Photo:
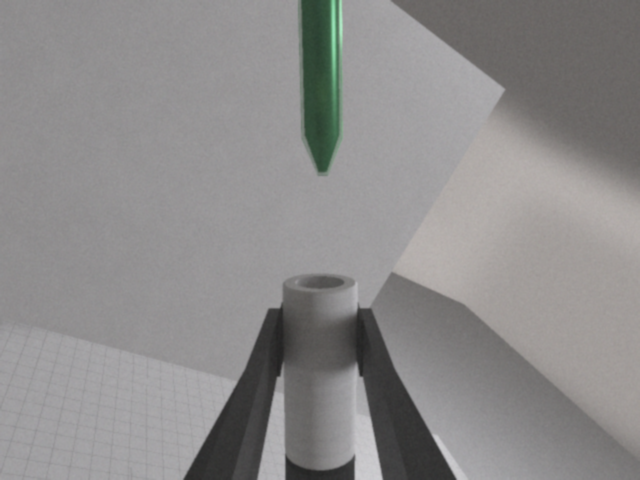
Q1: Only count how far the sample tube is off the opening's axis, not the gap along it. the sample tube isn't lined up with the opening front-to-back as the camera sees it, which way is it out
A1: back, away from the camera
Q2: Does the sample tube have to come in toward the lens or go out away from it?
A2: in
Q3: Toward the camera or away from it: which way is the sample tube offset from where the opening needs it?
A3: Away
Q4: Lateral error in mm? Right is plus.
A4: 0.6 mm
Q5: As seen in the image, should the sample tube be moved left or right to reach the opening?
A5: Left
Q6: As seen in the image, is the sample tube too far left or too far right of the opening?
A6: Too far right
